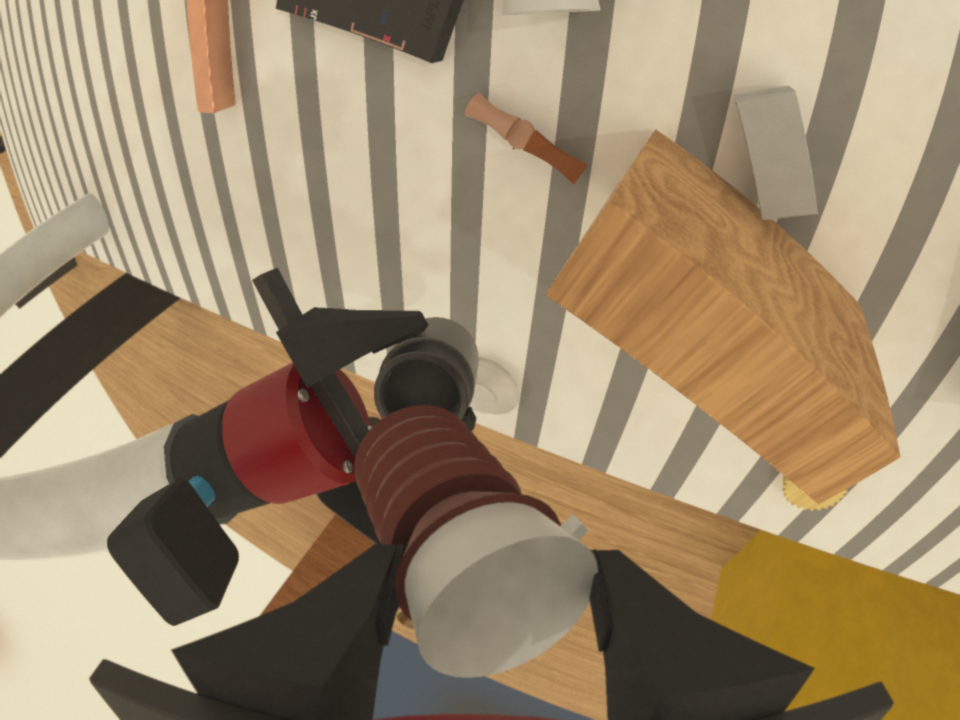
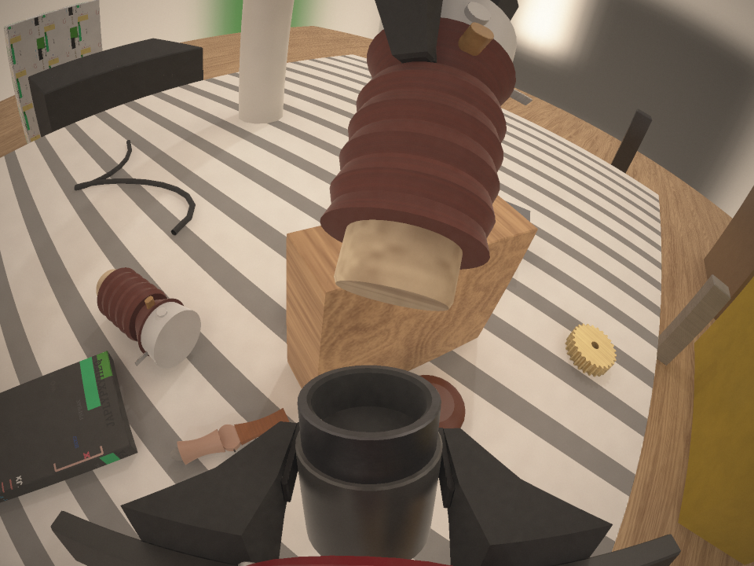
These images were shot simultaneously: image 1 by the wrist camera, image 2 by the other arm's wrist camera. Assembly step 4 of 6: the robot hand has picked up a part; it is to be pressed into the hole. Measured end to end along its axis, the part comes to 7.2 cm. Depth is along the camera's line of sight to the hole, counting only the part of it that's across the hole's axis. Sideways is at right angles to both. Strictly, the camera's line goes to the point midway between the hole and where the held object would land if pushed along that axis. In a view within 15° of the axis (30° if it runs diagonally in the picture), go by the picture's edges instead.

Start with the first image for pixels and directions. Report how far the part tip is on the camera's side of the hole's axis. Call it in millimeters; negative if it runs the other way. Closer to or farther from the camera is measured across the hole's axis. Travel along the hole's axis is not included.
-5.2
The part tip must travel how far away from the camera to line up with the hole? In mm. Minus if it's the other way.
-5.2
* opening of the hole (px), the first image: (420, 397)
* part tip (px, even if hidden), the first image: (405, 444)
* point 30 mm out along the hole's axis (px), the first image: (403, 437)
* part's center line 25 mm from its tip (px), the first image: (431, 488)
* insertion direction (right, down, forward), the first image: [0.06, -0.33, 0.94]
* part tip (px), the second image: (391, 297)
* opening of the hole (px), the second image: (369, 395)
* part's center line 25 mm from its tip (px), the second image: (416, 184)
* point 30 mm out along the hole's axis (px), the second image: (370, 266)
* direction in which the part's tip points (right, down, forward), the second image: [-0.23, 0.96, -0.15]
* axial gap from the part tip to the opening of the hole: 24.6 mm
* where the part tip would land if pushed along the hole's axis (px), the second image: (388, 402)
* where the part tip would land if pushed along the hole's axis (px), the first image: (418, 411)
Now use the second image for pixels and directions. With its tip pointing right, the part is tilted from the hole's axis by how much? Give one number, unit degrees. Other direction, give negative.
-12
